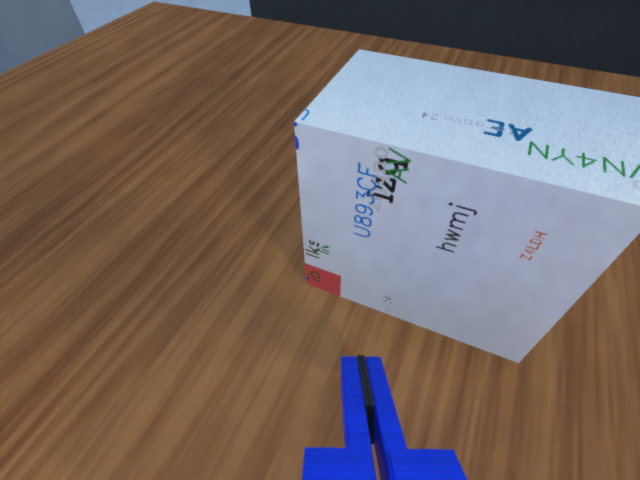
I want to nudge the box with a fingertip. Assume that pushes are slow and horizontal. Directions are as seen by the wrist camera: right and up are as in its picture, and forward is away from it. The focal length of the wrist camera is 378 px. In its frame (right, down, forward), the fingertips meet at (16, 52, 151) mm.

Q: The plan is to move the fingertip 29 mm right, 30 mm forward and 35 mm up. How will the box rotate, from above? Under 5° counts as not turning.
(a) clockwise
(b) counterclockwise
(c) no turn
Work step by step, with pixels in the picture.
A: The push goes from (360, 370) to (413, 275).
In the picture, it goes mostly up.
The center of mass is at (440, 209). Projected to the push's height, it's at (424, 261).
The push's line passes through the center of mass.
Pushing up, through the center of mass, slides it with almost no turn.
Answer: c
